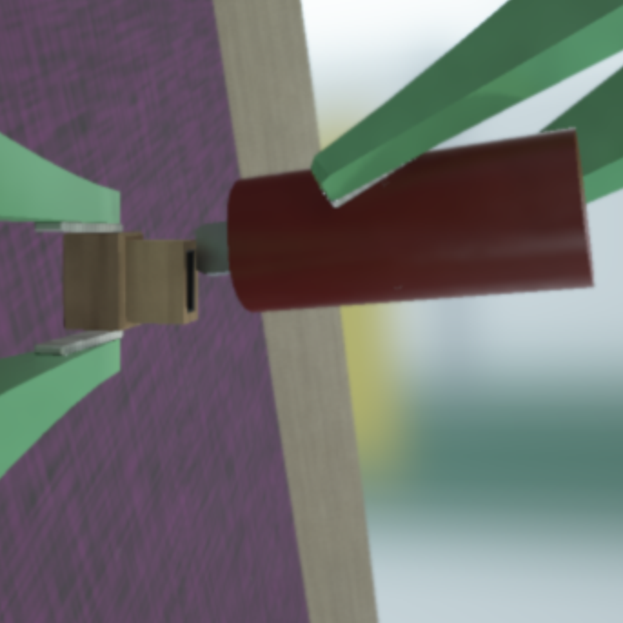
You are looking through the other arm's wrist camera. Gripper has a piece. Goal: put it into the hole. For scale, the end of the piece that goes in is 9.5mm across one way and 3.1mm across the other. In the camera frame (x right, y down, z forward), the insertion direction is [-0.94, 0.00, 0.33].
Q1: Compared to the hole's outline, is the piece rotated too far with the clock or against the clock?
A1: with
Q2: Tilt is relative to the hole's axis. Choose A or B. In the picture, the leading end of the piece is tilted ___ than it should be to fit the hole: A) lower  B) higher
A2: A
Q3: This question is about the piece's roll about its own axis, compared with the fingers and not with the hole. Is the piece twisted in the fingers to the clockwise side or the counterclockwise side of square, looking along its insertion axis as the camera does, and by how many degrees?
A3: the counterclockwise side, 24.2 degrees
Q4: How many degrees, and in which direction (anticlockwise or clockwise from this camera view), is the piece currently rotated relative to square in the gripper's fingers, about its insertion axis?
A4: 24.2°, anticlockwise
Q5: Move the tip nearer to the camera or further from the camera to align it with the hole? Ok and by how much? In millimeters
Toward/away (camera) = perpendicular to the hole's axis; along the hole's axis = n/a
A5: Nearer, 2.6 mm
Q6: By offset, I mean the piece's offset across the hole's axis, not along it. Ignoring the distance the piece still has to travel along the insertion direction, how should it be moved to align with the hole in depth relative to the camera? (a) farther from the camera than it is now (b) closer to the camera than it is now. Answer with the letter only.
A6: b
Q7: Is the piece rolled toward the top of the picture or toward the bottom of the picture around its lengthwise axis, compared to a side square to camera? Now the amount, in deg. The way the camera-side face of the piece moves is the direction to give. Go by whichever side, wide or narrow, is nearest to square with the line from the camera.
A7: Up, 11.8 degrees
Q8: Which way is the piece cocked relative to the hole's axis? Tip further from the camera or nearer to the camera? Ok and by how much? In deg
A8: Further, 8.4 degrees
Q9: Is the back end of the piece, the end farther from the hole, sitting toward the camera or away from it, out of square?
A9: Toward the camera
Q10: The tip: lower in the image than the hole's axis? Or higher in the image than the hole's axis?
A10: Higher
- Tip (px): (198, 251)
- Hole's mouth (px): (190, 281)
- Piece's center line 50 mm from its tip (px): (472, 220)
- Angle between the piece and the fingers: 32.6 degrees
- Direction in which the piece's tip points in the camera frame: [-0.88, 0.11, 0.46]
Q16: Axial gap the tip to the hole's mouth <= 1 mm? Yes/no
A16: Yes
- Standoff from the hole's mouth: 0.7 mm
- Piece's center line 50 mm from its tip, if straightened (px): (477, 252)
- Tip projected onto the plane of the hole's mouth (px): (195, 251)
